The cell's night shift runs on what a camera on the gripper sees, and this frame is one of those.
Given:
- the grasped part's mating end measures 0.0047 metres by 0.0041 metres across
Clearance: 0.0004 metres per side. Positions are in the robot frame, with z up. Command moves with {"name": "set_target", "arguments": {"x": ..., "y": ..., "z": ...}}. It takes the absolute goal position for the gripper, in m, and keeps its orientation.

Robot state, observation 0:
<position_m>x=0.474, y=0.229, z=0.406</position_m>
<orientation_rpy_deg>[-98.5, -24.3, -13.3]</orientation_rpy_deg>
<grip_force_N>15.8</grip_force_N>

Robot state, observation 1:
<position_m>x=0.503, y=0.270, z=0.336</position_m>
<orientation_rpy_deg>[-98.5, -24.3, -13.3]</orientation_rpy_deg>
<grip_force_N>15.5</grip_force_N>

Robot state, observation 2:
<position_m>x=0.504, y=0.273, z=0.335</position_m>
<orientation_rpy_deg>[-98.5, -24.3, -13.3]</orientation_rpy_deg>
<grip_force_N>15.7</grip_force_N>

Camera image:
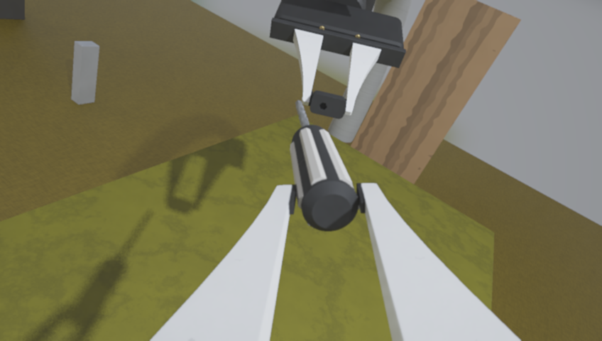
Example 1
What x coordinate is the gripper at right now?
0.504 m
